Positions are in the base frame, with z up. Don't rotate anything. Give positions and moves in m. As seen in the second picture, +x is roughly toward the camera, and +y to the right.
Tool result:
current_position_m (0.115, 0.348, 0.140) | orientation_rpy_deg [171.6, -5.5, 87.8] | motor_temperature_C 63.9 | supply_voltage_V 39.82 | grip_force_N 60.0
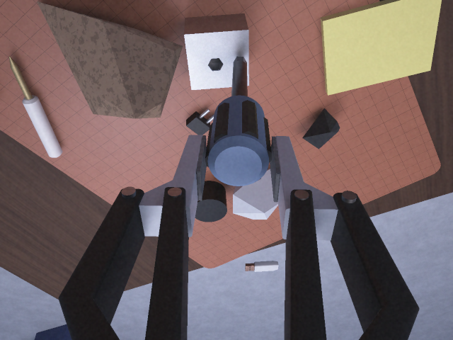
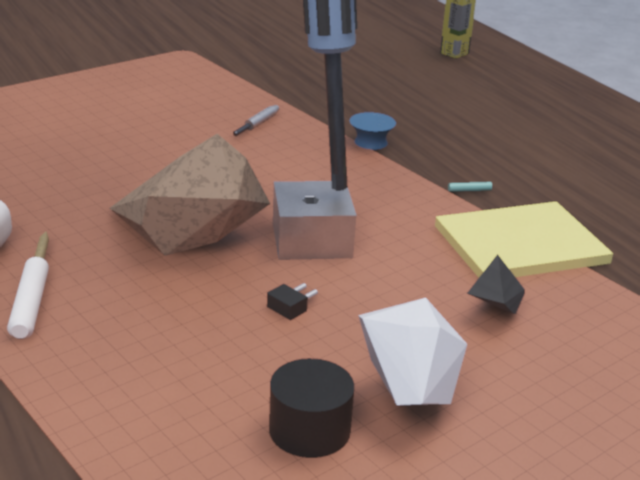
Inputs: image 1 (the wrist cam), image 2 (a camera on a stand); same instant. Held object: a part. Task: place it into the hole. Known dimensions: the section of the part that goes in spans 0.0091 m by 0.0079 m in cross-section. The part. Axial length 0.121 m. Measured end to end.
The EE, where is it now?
(0.115, 0.348, 0.140)
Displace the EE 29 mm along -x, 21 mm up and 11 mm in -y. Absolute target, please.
(0.086, 0.337, 0.161)
